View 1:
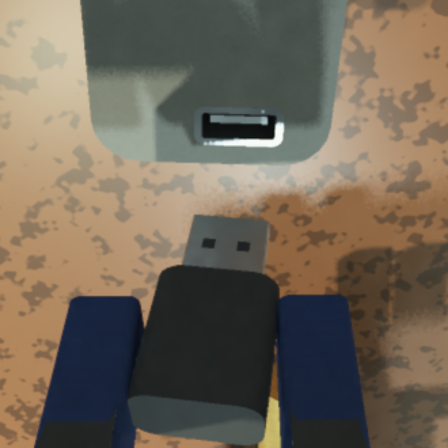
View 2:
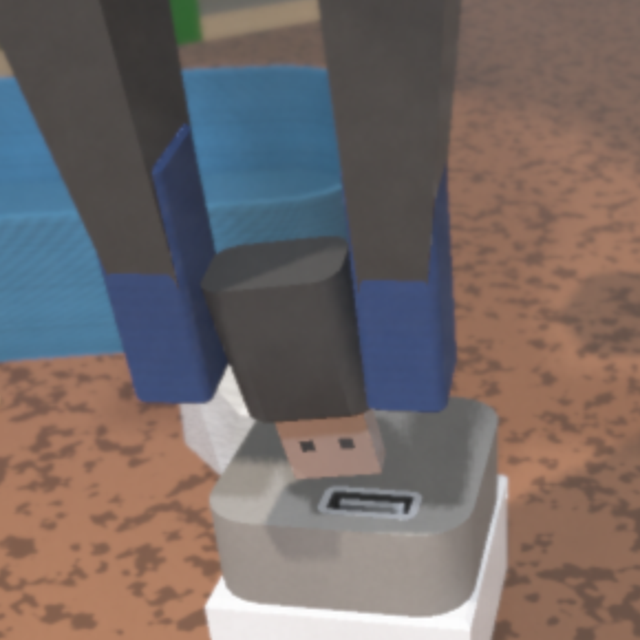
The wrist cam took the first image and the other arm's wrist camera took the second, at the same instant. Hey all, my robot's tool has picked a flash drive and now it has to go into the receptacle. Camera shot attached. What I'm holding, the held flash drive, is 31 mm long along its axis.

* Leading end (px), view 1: (231, 225)
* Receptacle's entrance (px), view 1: (238, 126)
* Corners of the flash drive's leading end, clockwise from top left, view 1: (193, 213), (269, 219), (269, 238), (195, 231)
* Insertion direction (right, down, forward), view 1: [-0.01, -0.52, 0.86]
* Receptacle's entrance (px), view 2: (370, 502)
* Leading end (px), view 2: (340, 466)
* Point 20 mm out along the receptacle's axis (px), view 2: (360, 382)
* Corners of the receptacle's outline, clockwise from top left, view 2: (333, 490), (414, 496), (408, 515), (325, 508)
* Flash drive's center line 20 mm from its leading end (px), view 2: (300, 344)
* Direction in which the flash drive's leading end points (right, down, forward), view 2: [0.16, 0.71, 0.68]
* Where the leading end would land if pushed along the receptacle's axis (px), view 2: (348, 543)
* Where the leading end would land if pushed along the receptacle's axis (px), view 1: (232, 178)
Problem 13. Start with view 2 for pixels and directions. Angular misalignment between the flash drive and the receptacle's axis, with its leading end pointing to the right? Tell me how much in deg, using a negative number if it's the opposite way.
+10
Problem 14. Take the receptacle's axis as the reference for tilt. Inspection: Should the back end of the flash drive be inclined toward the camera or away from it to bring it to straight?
The back end should be inclined 8° away from the camera.
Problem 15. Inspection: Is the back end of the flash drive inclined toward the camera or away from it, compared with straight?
The back end is inclined 8° toward the camera.
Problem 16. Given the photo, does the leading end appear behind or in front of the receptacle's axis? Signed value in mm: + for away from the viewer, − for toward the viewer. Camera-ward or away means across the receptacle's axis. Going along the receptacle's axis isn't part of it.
-10.0
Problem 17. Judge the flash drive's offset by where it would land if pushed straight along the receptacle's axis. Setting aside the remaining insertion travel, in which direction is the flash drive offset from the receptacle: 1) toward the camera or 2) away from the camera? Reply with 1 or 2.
1
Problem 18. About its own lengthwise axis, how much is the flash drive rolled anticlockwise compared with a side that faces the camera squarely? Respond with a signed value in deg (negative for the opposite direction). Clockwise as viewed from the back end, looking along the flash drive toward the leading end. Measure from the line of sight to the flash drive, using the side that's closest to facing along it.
-22
